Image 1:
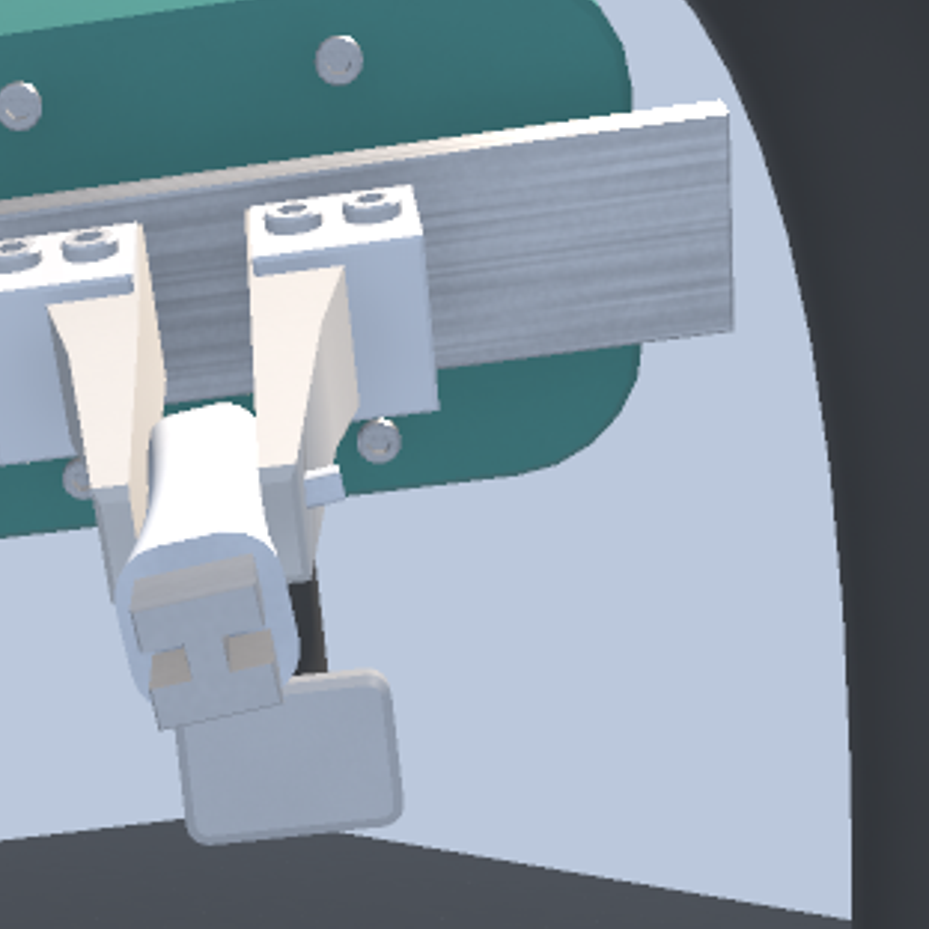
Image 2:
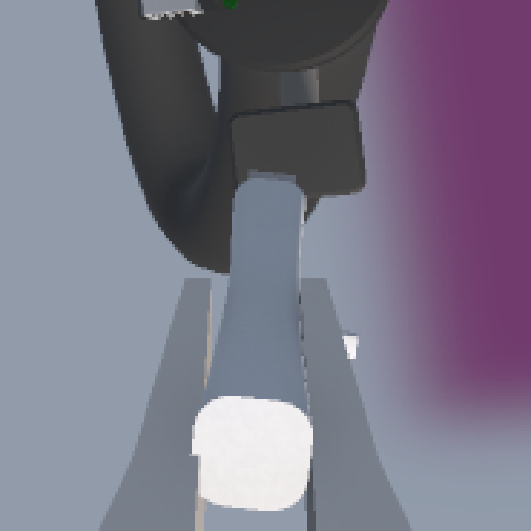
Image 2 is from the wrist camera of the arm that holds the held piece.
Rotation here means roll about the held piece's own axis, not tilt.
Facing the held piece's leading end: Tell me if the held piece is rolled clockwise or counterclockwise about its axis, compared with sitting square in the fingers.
Counterclockwise
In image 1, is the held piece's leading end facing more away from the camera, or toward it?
Toward
